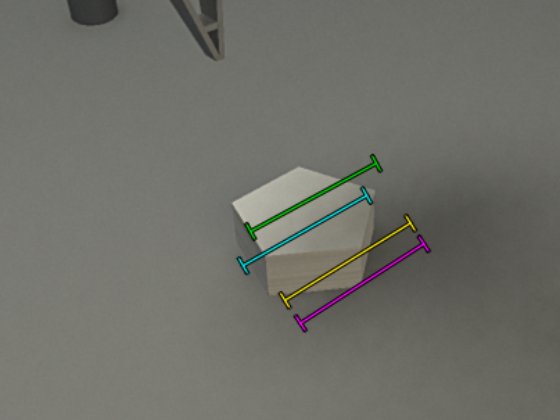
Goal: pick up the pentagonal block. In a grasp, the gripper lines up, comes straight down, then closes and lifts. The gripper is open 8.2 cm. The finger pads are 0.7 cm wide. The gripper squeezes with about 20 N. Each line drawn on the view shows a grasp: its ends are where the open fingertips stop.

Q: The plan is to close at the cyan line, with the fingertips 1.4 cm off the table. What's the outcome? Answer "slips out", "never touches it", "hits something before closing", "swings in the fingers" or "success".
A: success
